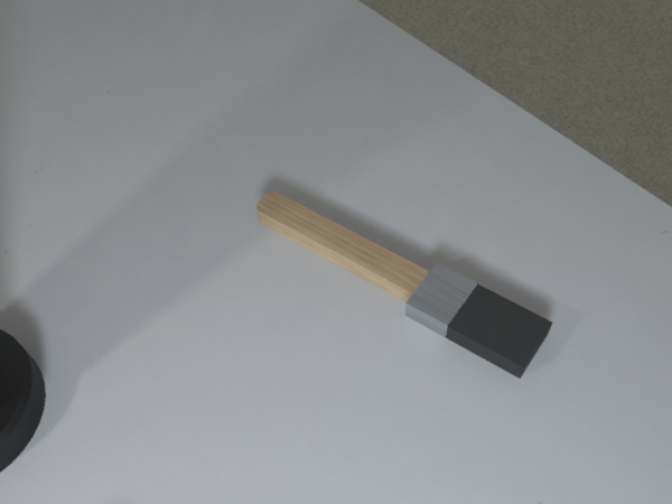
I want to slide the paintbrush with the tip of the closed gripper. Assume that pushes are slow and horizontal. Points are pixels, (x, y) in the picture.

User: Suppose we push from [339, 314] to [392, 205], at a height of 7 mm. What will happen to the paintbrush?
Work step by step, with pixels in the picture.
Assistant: In the picture, it goes mostly up.
The center of mass is at [408, 282].
The push's line passes left of the center of mass.
Pushing up, left of the center of mass, turns it clockwise.
Answer: It slides, and turns clockwise by about 30° (seen from above).
